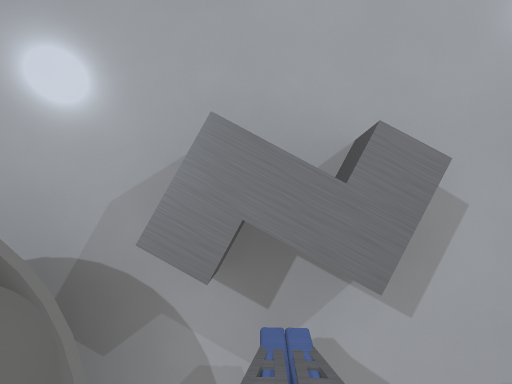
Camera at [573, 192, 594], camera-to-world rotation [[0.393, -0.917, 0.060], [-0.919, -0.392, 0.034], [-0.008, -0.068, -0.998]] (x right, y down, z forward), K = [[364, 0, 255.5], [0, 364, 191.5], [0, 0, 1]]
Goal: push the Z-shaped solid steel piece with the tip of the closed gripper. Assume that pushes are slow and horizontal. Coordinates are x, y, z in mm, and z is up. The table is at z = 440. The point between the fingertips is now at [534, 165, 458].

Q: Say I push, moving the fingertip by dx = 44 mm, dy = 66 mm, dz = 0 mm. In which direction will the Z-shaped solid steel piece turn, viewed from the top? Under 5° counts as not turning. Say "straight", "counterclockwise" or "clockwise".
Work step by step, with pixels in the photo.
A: The push goes from [284, 344] to [168, 164].
In the photo, it goes mostly up.
The center of mass is at [290, 203].
The push's line passes left of the center of mass.
Pushing up, left of the center of mass, turns it clockwise.
Answer: clockwise

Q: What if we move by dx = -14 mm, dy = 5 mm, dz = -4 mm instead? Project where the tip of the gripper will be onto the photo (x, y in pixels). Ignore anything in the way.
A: [256, 370]
